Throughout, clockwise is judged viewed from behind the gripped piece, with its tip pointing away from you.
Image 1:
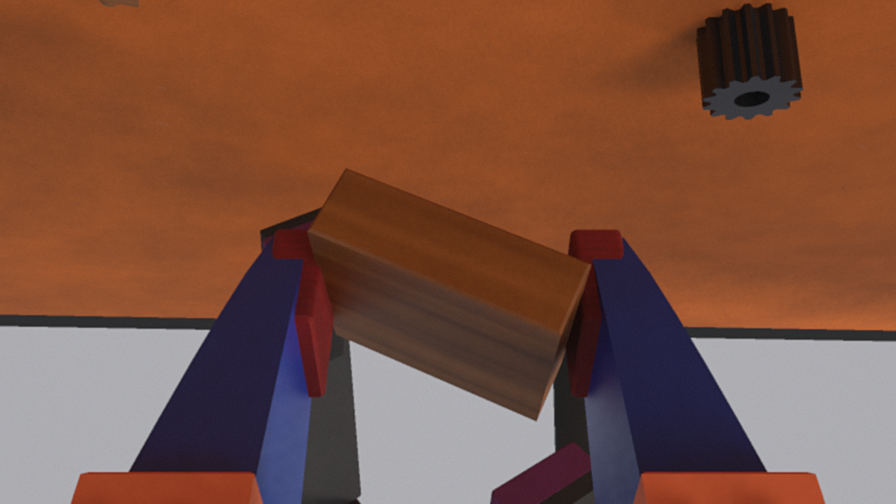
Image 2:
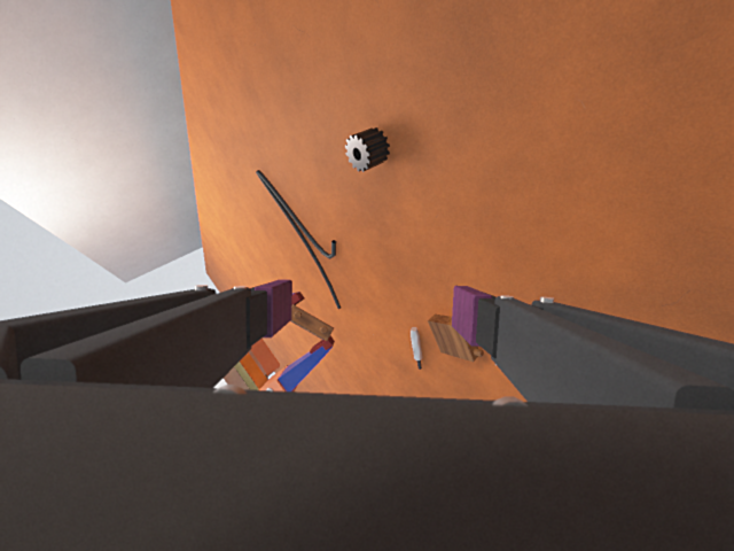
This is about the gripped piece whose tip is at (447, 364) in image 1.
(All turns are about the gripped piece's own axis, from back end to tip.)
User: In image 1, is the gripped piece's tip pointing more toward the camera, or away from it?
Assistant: away
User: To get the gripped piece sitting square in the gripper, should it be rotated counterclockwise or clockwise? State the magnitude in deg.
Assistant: counterclockwise, 25 degrees
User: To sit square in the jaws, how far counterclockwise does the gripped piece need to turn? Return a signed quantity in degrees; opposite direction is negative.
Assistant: 25
